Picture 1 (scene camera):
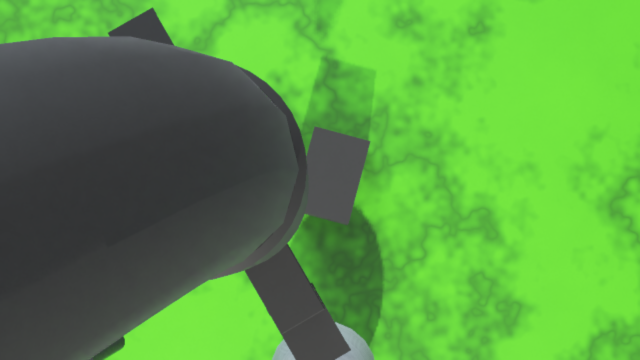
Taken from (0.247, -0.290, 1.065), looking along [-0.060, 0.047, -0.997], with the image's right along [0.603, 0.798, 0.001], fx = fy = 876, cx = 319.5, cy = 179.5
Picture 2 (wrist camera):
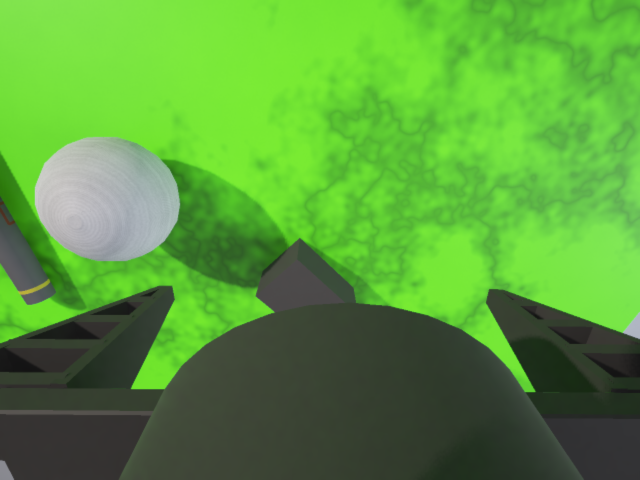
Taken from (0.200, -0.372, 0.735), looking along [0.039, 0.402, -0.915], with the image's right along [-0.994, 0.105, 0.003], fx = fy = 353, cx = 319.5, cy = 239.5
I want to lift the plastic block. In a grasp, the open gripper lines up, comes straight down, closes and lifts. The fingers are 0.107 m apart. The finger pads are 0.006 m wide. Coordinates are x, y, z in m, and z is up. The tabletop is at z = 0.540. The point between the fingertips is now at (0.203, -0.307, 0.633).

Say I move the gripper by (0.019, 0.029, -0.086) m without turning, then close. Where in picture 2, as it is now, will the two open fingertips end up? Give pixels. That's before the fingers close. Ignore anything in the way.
(210, 259) and (389, 261)

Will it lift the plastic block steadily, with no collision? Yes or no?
No
